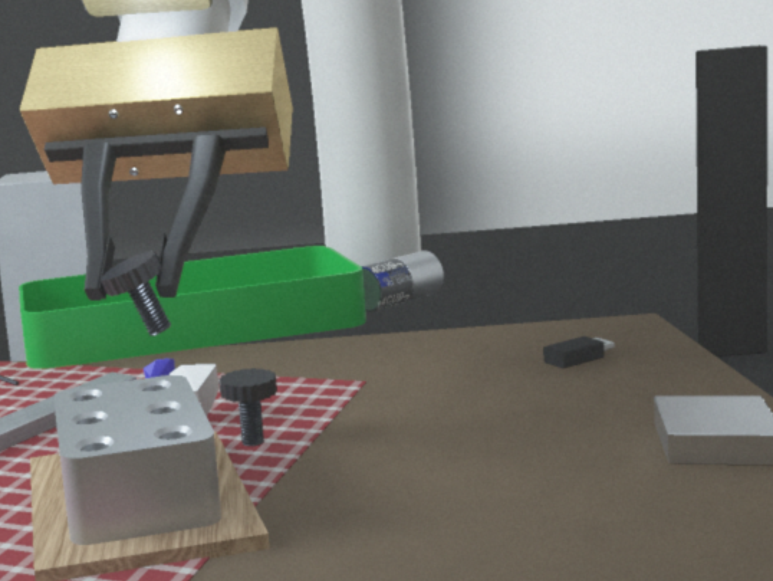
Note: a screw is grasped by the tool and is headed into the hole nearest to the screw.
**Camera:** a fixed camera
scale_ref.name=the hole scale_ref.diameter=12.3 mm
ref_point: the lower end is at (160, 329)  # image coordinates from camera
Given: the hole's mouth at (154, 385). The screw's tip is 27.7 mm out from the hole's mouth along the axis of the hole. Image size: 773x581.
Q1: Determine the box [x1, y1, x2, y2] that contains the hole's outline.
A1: [141, 381, 166, 389]
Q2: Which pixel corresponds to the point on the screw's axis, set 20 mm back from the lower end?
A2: (141, 293)
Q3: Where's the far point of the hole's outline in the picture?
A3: (153, 381)
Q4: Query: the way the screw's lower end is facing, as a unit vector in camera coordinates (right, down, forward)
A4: [0.43, 0.88, 0.19]
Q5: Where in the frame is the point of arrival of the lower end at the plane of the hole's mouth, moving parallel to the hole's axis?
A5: (165, 385)
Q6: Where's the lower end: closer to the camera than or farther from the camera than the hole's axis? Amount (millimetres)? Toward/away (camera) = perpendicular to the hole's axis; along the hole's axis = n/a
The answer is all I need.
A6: 2.2 mm closer
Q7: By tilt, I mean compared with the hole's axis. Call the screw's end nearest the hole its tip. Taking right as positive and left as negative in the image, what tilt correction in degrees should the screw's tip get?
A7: -20.6°
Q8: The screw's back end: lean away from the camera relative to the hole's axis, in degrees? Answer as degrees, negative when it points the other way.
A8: -0.3
